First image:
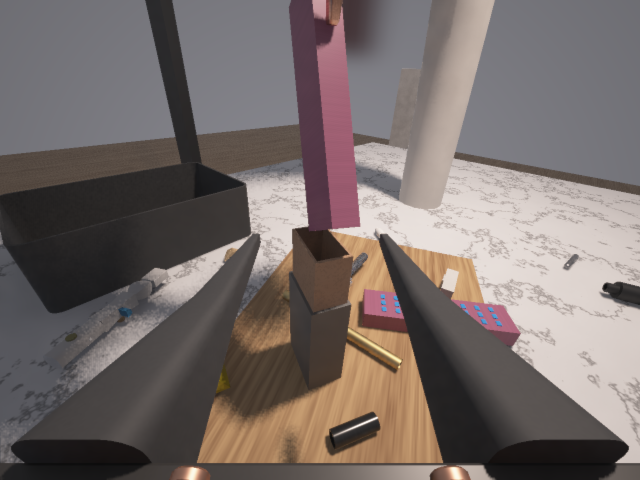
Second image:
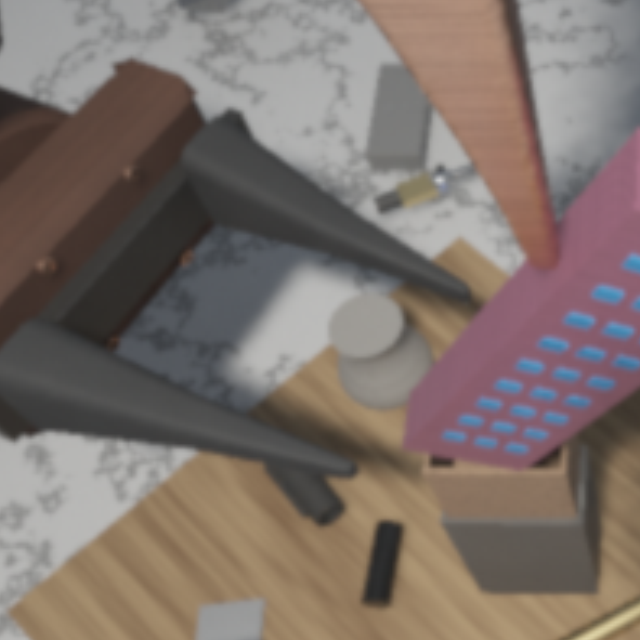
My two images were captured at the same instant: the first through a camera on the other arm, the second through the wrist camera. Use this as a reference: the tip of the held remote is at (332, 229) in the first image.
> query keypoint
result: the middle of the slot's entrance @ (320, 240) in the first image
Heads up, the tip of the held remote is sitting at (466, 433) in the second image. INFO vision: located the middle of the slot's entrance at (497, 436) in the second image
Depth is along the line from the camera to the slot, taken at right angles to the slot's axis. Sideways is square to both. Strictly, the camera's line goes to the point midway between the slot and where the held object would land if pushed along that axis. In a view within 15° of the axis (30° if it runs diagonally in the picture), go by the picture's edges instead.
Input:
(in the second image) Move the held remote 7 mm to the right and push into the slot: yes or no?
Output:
No. Tilt the held remote's upper end 25 degrees to the left and 17 degrees further from the camera, pivoting on its tip. Then make that move, and slide it straight in.
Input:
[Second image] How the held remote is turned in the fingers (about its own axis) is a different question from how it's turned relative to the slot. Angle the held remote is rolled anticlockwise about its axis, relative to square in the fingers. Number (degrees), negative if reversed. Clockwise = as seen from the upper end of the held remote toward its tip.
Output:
-1
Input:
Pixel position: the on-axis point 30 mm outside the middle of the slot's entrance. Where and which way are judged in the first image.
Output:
(323, 190)
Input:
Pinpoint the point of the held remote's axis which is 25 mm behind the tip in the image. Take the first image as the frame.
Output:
(328, 182)
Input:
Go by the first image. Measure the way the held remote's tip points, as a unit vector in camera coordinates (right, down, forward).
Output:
[0.09, 1.00, 0.03]
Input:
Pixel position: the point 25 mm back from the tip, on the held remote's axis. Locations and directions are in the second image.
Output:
(500, 402)
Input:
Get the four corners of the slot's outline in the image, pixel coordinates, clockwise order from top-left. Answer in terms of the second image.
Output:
(436, 404), (565, 406), (561, 468), (428, 467)
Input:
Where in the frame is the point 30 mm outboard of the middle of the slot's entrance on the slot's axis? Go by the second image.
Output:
(479, 385)
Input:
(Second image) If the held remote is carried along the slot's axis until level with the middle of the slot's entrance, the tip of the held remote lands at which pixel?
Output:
(473, 449)
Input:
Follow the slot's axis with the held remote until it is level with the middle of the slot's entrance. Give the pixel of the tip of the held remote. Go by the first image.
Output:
(331, 245)
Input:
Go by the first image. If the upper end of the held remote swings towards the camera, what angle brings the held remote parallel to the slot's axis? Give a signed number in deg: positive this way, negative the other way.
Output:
29
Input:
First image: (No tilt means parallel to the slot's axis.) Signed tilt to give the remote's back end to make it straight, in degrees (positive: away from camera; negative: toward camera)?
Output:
-29°
